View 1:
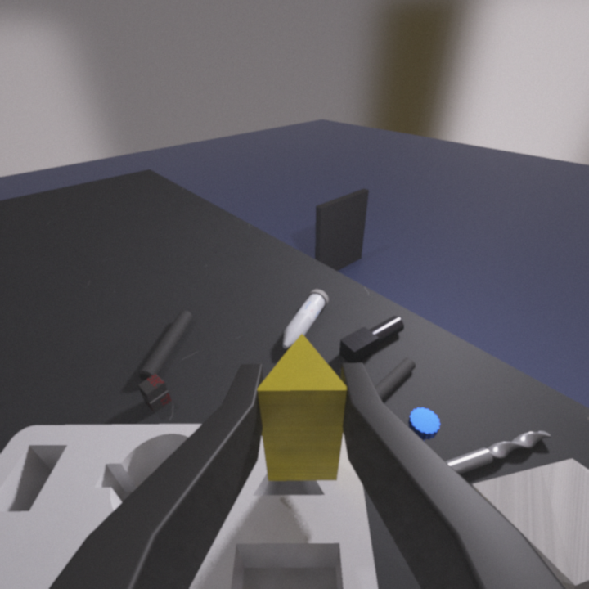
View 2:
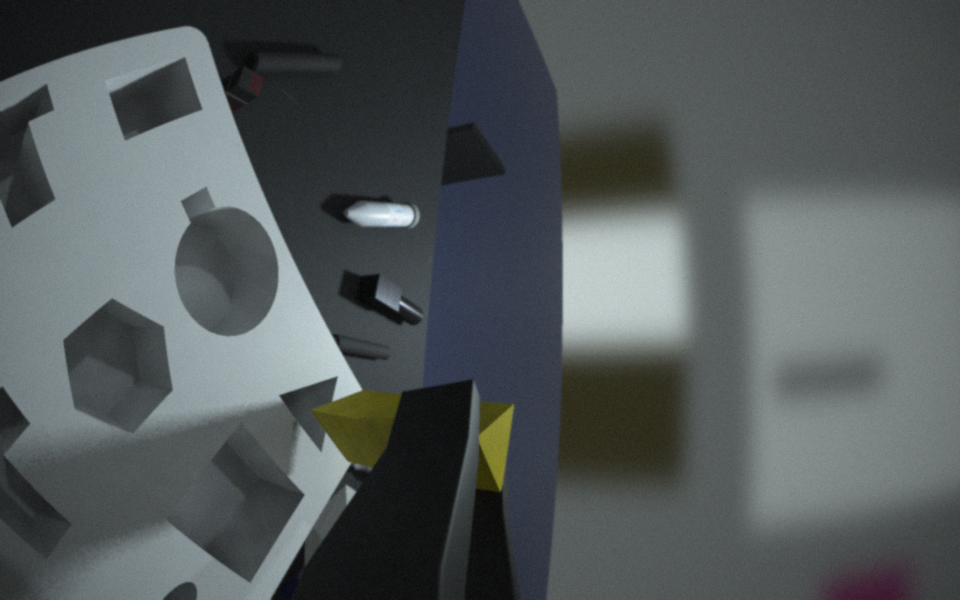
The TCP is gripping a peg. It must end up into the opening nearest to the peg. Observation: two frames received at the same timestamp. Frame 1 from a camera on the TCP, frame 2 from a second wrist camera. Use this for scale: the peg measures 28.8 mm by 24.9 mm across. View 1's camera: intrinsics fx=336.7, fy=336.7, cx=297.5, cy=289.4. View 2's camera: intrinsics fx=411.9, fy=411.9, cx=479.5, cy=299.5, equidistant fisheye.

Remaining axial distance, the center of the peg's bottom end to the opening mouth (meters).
0.0100 m

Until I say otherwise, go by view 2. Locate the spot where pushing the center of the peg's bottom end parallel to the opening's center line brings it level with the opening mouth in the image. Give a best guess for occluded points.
(322, 417)

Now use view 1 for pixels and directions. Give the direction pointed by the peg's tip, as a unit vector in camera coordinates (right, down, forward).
[0.01, 0.80, 0.60]

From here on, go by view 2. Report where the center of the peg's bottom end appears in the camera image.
(341, 420)

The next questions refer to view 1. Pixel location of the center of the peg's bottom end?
(302, 460)

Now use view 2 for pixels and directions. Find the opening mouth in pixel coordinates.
(313, 408)

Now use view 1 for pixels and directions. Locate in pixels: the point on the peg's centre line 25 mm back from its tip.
(302, 429)

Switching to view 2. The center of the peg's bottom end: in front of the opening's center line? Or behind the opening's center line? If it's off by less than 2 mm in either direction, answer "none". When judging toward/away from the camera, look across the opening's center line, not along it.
Behind

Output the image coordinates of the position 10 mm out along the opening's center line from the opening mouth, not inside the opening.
(332, 411)

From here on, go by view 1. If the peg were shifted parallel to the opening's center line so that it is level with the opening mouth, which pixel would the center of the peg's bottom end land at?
(302, 471)

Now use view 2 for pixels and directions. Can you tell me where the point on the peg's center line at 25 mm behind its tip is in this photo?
(396, 430)

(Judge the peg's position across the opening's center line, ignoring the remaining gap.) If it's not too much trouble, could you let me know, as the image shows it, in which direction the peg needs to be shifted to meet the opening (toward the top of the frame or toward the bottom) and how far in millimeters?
Toward the top of the frame, 2.9 mm

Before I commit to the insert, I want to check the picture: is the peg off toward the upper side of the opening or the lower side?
It's off toward the lower side in the picture.

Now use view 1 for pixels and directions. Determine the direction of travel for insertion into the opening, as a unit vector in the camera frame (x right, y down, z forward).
[0.01, 0.81, 0.59]

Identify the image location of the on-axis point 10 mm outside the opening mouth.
(288, 462)

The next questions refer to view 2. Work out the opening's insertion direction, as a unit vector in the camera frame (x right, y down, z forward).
[-0.92, 0.05, 0.39]

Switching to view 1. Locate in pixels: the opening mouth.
(289, 473)

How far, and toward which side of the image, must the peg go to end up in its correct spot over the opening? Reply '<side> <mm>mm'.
left 6.0mm

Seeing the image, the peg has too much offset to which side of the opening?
The right
